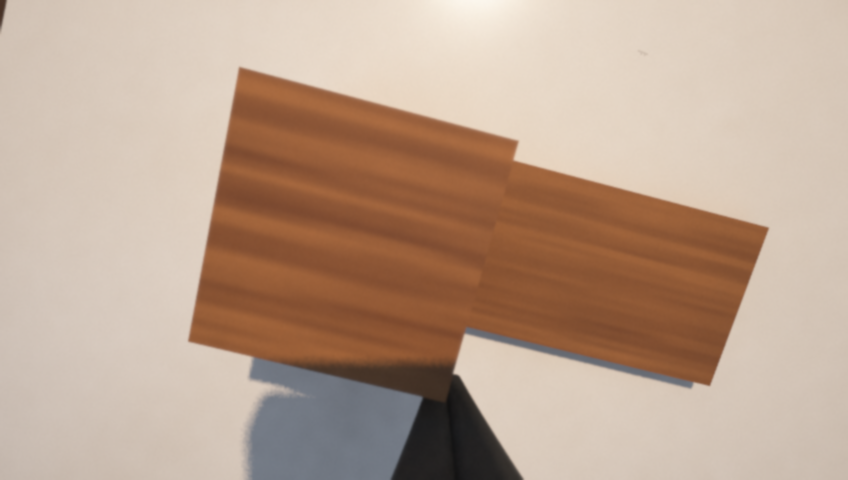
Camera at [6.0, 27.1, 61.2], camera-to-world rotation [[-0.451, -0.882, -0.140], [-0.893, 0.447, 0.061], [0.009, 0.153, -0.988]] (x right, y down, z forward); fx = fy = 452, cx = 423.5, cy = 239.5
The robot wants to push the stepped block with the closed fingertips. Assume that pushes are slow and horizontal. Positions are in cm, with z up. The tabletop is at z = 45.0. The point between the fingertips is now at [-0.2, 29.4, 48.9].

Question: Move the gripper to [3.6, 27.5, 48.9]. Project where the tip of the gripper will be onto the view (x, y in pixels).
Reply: [448, 253]

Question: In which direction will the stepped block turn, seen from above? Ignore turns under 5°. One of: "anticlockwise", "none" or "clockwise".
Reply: anticlockwise
